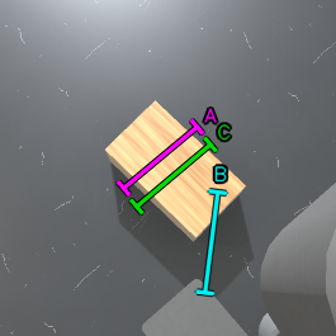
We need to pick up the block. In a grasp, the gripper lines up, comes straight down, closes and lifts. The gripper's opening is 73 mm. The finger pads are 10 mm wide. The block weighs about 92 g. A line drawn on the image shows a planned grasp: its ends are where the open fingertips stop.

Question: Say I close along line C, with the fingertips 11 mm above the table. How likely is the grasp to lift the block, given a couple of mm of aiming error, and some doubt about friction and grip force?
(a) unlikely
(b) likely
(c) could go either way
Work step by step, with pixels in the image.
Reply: Open fingertips: (136, 206) and (210, 144)
Way in: clear.
The fingers overlap it by 23 mm from their tips.
Width at the pads: 51 mm
Once gripped, the pads press on it about 5° from head-on.
Weight: about 92 g
Center of mass: (174, 173), 1 mm horizontally from the middle of where it's gripped
The pads can hold that.
Answer: b
